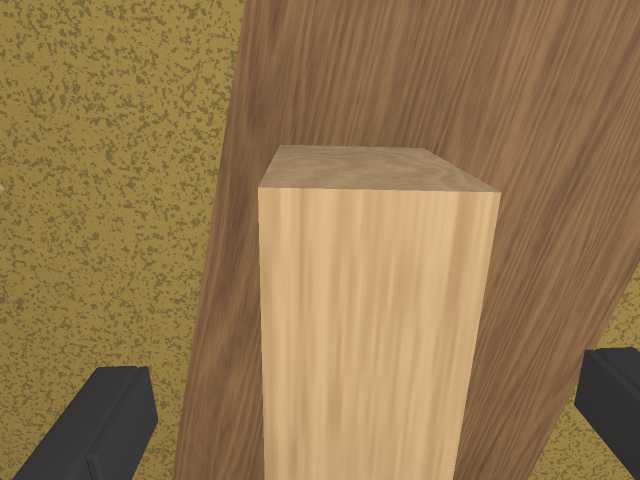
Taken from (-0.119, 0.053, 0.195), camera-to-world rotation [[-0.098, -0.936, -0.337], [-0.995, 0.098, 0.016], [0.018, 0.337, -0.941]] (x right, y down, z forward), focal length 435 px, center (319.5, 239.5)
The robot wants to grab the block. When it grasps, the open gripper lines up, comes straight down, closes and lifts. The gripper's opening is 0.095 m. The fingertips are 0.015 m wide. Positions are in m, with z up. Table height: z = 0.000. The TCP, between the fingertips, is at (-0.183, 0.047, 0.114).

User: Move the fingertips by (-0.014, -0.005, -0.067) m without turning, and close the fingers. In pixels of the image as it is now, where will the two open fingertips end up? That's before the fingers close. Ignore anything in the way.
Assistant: (236, 304) and (486, 295)

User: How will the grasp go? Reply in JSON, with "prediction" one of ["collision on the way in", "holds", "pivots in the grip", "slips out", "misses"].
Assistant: {"prediction": "holds"}
